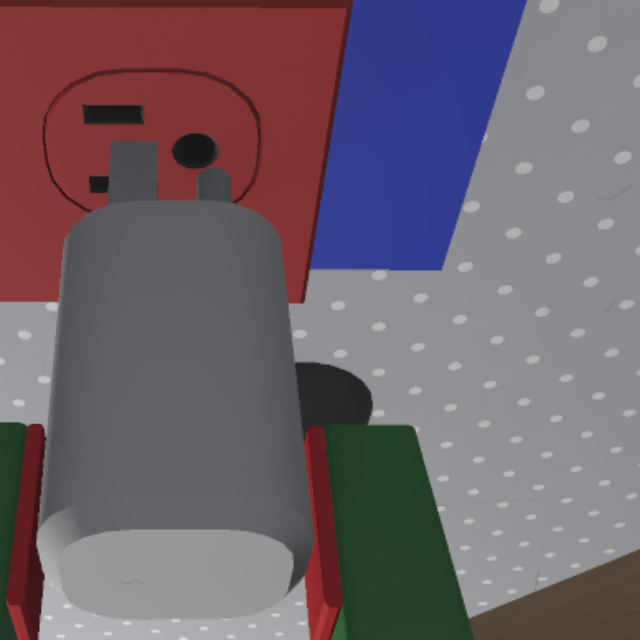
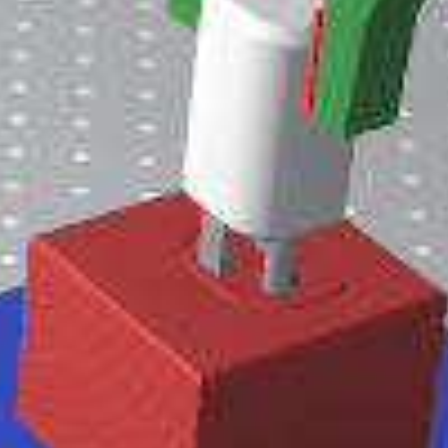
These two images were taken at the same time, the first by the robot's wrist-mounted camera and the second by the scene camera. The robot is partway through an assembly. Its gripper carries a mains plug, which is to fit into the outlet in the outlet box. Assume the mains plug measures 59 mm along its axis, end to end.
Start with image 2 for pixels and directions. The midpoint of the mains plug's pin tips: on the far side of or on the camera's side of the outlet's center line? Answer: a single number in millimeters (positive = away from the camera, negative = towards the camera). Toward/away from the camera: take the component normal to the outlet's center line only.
-5.0

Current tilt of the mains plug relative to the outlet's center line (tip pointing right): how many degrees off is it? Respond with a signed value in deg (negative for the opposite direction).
-0.5

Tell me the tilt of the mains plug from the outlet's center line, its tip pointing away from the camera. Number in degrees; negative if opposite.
0.6

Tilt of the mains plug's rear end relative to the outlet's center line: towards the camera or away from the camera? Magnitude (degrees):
0.6 deg towards

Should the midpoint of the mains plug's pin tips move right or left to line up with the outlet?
right

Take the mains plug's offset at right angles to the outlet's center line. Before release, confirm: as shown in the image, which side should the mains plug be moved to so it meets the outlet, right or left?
Right
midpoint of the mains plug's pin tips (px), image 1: (171, 177)
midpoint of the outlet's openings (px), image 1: (153, 151)
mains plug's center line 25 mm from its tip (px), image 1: (173, 314)
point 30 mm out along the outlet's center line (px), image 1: (147, 320)
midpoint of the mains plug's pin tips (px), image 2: (255, 274)
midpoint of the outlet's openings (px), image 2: (266, 262)
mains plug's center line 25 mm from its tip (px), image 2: (268, 159)
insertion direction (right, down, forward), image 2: [-0.04, 0.88, 0.47]
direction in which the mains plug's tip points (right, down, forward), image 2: [-0.04, 0.88, 0.48]
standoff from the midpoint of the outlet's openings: 0.3 mm
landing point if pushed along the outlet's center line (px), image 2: (254, 275)
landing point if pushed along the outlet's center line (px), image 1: (171, 176)

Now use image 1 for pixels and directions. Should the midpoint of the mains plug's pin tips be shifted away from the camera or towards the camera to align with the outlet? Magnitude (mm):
4.6 mm towards
